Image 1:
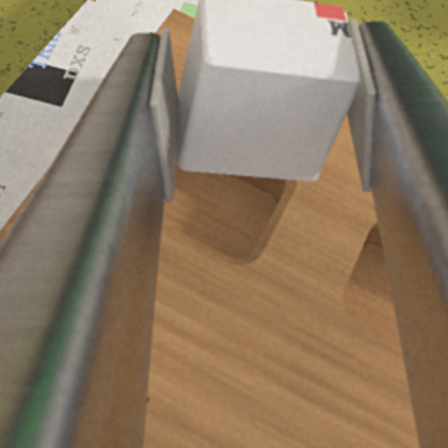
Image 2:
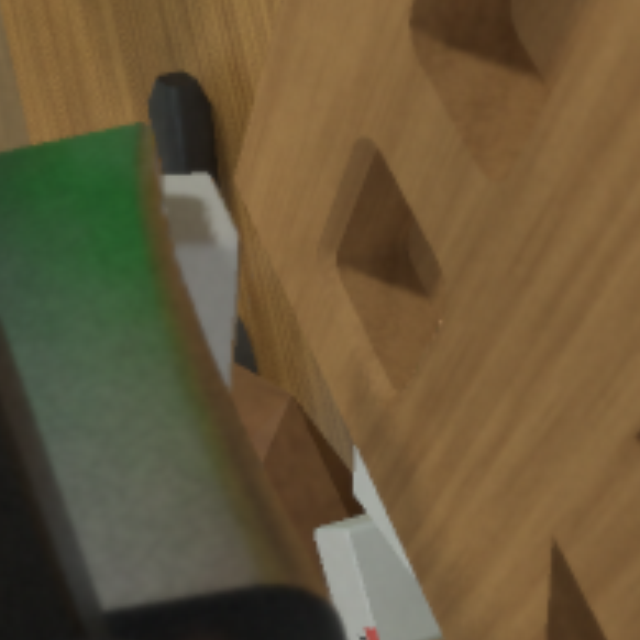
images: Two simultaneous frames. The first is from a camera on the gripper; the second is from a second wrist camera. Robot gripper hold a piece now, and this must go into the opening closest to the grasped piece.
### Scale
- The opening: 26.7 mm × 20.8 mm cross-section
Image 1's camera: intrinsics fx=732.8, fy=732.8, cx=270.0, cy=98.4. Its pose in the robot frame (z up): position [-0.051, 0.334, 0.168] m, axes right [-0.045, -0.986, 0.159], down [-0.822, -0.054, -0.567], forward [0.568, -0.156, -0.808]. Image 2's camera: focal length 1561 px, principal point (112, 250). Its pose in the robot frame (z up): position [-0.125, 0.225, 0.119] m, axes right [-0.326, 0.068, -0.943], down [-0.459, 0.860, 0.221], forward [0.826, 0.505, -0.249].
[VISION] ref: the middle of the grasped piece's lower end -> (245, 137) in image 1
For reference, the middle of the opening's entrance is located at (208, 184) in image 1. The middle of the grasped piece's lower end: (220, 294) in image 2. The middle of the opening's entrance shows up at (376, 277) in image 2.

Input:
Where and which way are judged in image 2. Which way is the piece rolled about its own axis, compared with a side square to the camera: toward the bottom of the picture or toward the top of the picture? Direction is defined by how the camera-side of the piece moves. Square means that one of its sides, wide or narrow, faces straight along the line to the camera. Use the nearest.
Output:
down
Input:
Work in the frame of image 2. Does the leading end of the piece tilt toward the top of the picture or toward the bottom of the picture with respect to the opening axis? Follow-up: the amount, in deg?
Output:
down, 11°
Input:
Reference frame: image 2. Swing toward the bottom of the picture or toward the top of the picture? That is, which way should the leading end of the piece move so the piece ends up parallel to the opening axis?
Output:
up
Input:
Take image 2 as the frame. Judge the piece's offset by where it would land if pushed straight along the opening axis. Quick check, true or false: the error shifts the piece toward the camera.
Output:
True
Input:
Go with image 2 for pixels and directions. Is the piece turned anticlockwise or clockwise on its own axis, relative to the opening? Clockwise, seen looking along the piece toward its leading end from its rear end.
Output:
anticlockwise
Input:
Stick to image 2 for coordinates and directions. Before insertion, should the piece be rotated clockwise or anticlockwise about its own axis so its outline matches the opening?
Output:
clockwise
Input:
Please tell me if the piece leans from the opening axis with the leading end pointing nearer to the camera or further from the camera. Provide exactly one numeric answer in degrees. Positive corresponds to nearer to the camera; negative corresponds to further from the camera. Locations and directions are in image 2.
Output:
+6
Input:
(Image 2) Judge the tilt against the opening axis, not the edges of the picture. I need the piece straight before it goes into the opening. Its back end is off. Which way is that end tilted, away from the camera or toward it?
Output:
Away from the camera.
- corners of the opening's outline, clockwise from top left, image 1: (173, 114), (293, 173), (246, 261), (118, 195)
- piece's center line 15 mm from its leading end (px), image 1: (266, 72)
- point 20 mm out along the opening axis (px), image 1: (219, 128)
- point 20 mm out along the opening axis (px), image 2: (219, 316)
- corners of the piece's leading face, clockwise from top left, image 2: (211, 175), (242, 241), (229, 416), (201, 340)
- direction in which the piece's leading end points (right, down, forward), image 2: [0.99, -0.05, 0.14]
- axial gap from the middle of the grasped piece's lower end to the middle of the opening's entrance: 20.6 mm
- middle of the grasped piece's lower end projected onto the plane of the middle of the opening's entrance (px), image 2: (385, 253)
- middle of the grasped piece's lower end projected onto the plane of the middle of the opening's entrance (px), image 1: (231, 194)
